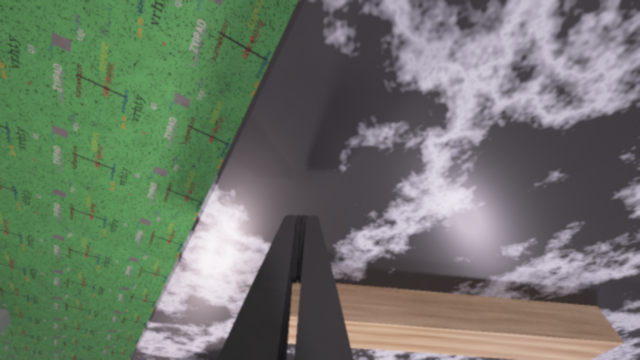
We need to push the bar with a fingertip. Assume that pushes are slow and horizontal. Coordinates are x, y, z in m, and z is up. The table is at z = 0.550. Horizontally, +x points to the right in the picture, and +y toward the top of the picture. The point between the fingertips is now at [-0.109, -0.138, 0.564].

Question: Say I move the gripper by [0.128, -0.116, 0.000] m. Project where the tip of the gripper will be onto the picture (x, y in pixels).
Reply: [483, 328]

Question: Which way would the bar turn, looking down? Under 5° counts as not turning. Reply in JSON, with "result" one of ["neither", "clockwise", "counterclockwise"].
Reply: {"result": "clockwise"}

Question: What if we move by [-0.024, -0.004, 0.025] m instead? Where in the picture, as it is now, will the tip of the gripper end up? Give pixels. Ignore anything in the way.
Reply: [240, 268]

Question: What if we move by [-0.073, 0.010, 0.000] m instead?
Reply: [142, 202]

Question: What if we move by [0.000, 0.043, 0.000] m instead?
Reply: [297, 141]

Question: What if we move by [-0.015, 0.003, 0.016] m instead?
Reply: [265, 241]

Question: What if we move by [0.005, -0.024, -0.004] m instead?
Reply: [313, 243]
